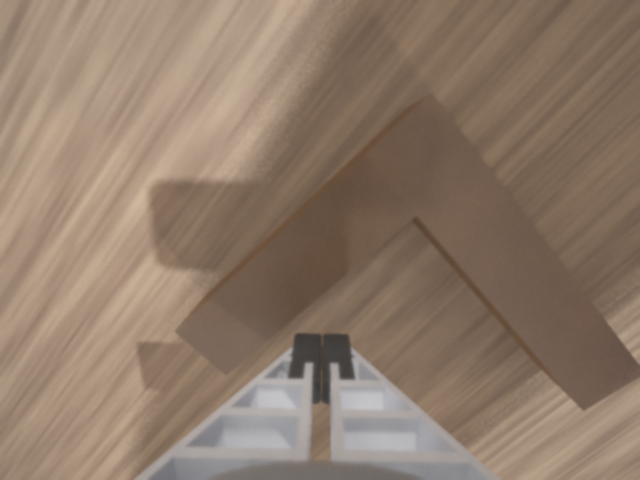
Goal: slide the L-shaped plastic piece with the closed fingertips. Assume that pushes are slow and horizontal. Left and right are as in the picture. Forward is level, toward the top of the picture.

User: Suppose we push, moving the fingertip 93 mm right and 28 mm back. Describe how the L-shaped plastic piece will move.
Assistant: It slides along with almost no turn.
